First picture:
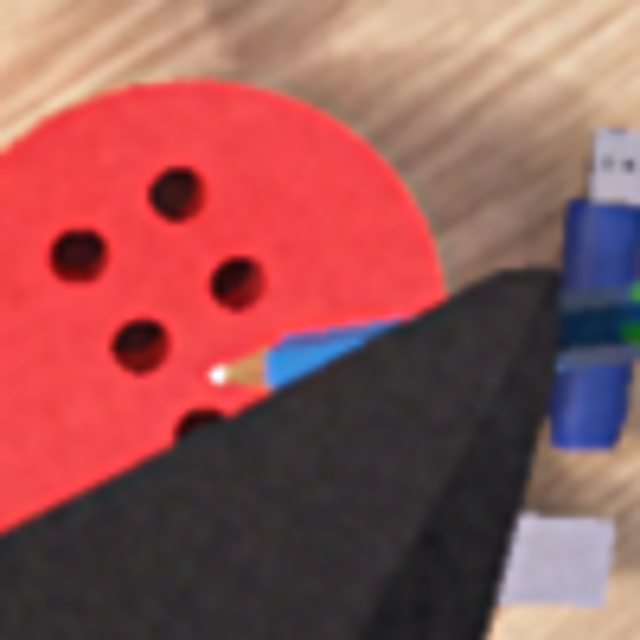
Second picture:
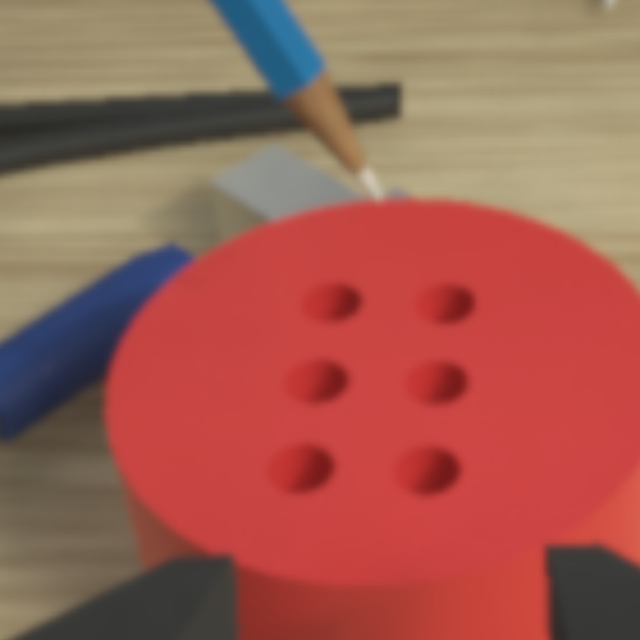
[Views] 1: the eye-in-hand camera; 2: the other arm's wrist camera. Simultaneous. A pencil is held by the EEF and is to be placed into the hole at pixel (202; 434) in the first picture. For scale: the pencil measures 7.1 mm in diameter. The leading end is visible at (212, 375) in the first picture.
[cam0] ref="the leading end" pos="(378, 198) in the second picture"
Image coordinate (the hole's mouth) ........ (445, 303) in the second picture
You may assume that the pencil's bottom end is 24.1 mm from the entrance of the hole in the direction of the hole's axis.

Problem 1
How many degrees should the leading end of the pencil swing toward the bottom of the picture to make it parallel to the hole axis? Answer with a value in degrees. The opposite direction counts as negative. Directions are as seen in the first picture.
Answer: -10
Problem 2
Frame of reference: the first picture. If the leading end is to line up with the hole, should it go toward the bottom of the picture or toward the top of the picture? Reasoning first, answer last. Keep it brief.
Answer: Leading end at (212, 375), hole at (202, 434)
Gap along the axis ≈ 24.1 mm
Pushed straight in, it lands at (195, 346)
Its miss has a component of 88.8 px toward the top of the picture
Scale that way ≈ 7.66 px/mm
Offset = 88.8 / 7.66 = 11.6 mm
Final answer: down
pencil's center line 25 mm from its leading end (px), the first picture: (331, 360)
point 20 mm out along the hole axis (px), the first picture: (217, 466)
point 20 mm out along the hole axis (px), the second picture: (436, 173)
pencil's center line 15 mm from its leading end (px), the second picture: (307, 91)
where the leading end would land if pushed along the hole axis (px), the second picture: (394, 360)
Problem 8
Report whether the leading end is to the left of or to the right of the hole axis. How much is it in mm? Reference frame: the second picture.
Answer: 6.7 mm left
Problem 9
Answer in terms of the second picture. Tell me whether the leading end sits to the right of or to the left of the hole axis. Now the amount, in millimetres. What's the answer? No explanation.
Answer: 6.7 mm left
